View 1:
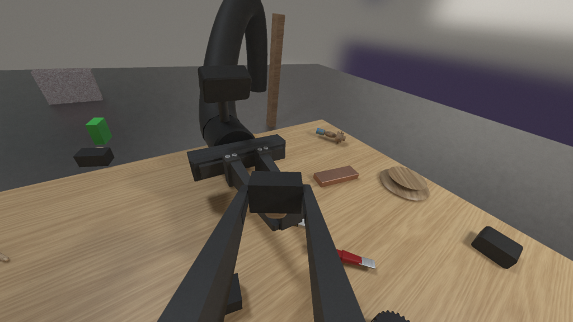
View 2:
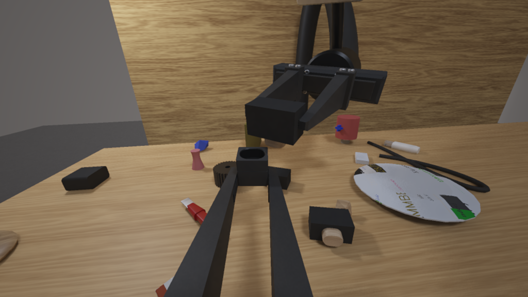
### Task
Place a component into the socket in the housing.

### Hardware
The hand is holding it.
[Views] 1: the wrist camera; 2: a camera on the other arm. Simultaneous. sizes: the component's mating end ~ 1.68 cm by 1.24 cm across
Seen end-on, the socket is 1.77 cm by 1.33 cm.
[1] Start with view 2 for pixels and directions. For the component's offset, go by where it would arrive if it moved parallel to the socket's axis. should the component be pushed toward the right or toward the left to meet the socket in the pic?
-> toward the left
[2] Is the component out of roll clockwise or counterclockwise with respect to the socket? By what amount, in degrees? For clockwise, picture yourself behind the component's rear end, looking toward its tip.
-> Clockwise, 30 deg
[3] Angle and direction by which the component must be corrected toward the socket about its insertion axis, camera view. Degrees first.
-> 30° counterclockwise
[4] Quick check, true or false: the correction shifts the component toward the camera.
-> True
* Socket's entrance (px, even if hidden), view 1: (287, 199)
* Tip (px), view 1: (275, 213)
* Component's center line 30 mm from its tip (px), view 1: (276, 179)
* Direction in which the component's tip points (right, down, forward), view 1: [-0.03, 0.90, 0.44]
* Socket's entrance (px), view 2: (252, 153)
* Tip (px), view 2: (275, 143)
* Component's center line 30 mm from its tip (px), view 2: (275, 105)
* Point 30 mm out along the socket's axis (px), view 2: (250, 113)
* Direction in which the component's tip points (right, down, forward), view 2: [0.04, 0.85, 0.53]
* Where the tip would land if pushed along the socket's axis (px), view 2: (275, 144)
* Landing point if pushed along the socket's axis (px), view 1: (275, 214)
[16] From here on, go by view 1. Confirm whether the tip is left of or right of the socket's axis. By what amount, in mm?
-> Left, 9.4 mm
